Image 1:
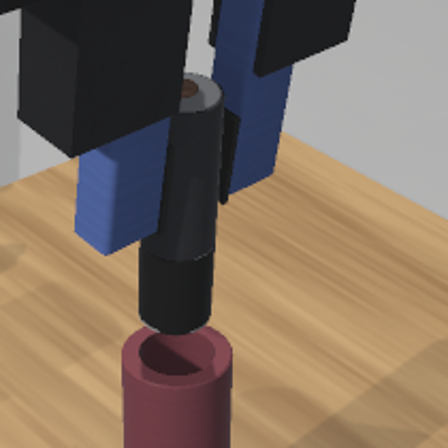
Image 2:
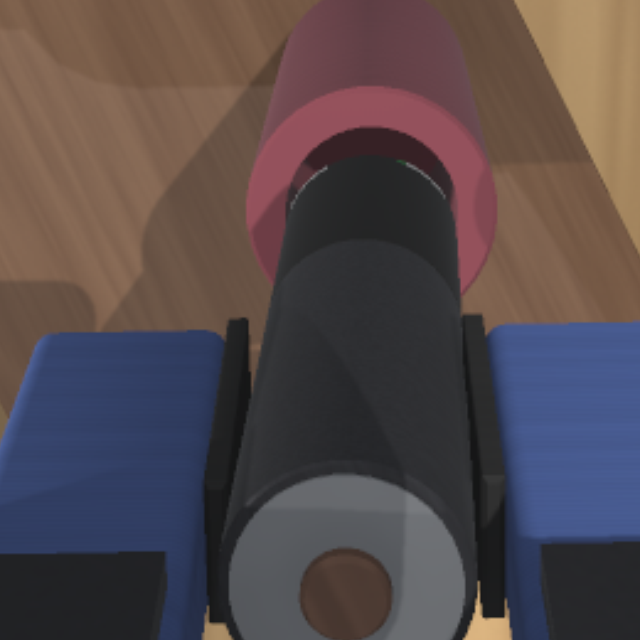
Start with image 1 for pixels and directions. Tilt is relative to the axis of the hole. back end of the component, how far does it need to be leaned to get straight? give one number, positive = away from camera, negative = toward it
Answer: +4°
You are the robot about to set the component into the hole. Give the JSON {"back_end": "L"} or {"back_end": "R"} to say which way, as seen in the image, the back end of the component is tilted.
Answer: {"back_end": "R"}
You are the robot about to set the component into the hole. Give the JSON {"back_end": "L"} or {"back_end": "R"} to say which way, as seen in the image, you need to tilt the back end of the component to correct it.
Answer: {"back_end": "L"}
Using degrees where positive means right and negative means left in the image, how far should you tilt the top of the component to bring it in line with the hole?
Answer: -2°
